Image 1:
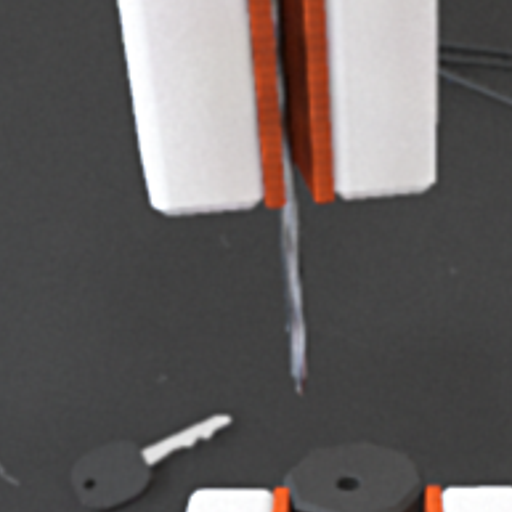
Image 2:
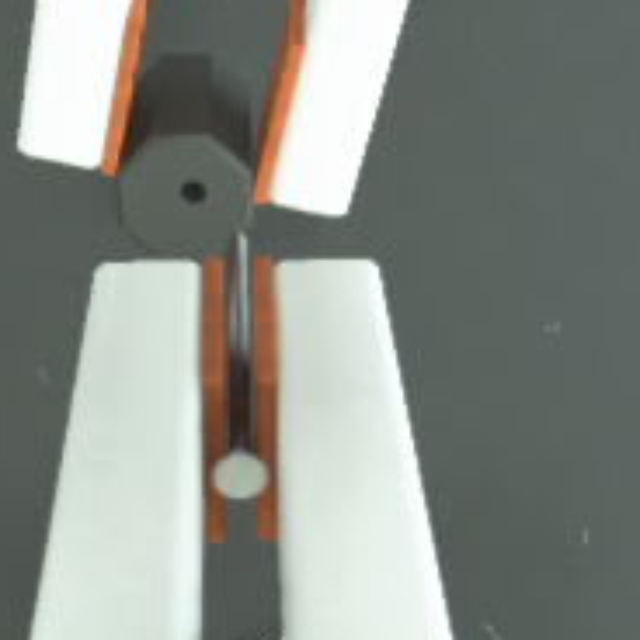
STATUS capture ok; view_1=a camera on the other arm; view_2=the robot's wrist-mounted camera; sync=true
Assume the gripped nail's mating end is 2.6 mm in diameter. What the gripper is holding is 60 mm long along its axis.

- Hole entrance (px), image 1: (348, 482)
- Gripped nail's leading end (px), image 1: (301, 392)
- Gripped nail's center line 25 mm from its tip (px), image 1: (288, 224)
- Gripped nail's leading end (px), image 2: (237, 229)
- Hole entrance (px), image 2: (192, 192)
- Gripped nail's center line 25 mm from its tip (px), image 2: (238, 315)
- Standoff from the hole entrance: 18 mm
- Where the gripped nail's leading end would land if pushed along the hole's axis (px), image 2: (237, 177)
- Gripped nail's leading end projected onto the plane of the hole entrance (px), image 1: (308, 498)
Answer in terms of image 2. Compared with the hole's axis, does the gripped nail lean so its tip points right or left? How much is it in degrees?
0.4 degrees left
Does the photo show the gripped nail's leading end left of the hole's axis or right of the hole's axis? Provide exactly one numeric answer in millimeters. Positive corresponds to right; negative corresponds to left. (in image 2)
+7
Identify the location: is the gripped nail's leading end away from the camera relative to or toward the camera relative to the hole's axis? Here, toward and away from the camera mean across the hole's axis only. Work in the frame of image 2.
Toward
